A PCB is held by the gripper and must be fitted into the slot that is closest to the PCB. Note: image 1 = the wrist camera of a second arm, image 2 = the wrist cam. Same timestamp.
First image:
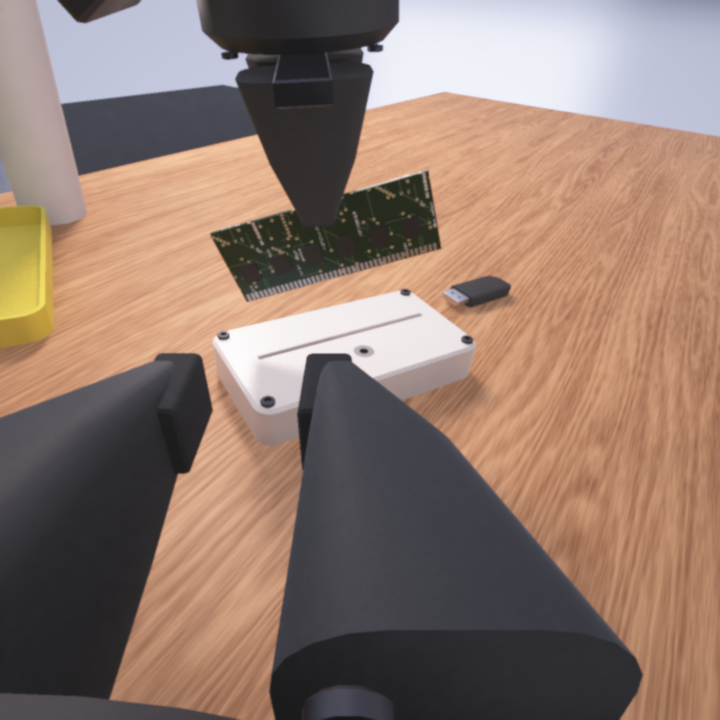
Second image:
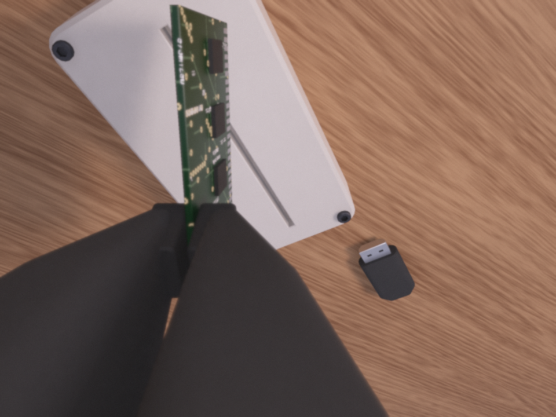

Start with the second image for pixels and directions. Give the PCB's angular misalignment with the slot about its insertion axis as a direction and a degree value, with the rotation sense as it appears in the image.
clockwise 26 deg
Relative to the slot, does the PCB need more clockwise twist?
No.
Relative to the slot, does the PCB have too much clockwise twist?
Yes.
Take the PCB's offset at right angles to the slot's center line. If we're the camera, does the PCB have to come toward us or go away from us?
away from us
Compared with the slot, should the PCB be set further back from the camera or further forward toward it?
Further back
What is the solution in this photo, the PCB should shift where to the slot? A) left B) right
B
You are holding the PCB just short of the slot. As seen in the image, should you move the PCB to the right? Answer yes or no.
Yes
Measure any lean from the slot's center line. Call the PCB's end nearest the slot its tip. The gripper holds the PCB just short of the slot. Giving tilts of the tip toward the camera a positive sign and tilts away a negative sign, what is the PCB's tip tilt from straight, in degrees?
-18°
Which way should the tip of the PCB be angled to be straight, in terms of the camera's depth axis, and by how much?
Toward the camera, 18°
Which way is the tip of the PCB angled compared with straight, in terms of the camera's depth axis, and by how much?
Away from the camera, 18°
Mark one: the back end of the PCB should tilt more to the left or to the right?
right
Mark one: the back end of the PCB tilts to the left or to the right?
left
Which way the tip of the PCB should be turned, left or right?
It should be turned to the left.
